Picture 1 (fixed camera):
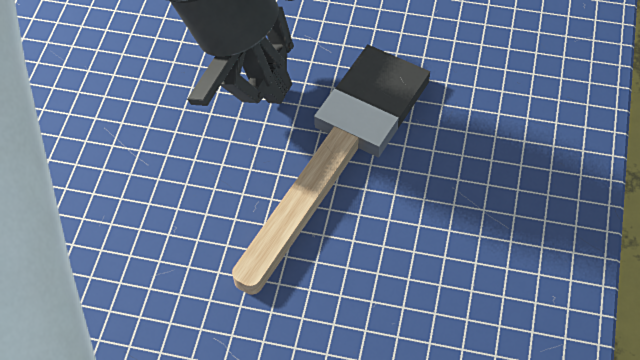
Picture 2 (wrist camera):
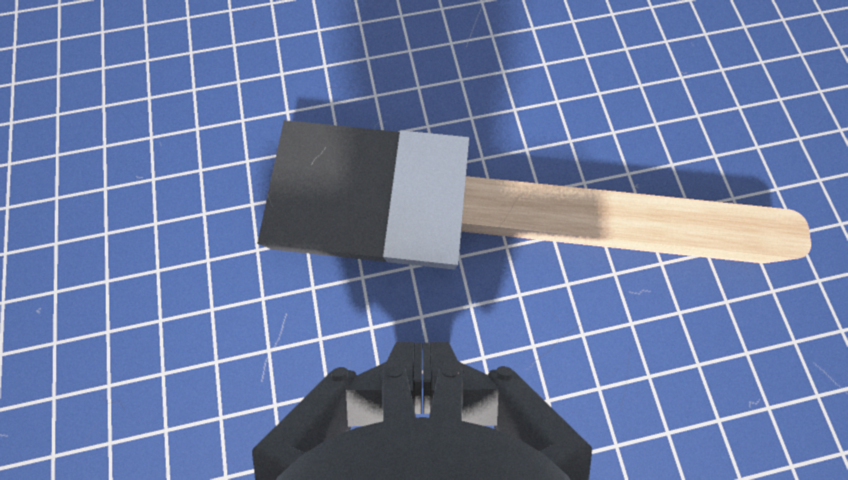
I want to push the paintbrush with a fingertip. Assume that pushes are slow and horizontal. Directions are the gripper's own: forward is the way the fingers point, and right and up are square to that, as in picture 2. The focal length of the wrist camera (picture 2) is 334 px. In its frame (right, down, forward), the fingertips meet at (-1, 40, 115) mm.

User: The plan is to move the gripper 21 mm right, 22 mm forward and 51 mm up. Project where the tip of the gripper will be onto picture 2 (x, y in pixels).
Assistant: (475, 203)

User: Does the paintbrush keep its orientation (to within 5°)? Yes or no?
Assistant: Yes
